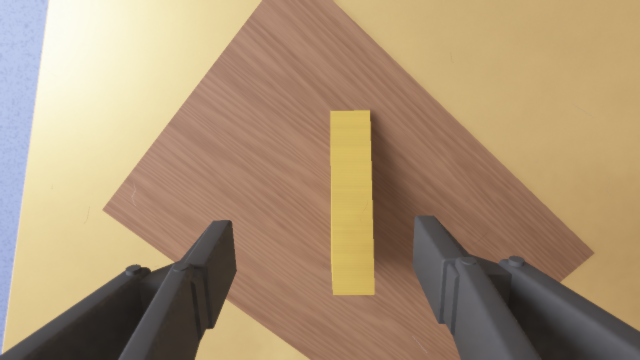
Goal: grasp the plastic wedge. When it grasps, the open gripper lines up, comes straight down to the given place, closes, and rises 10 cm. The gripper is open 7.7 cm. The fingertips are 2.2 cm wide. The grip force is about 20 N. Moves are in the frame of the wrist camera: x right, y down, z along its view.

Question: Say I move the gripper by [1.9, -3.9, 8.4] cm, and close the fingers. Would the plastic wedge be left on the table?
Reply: No.

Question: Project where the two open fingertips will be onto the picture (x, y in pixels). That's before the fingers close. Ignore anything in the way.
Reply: [292, 164] and [411, 161]
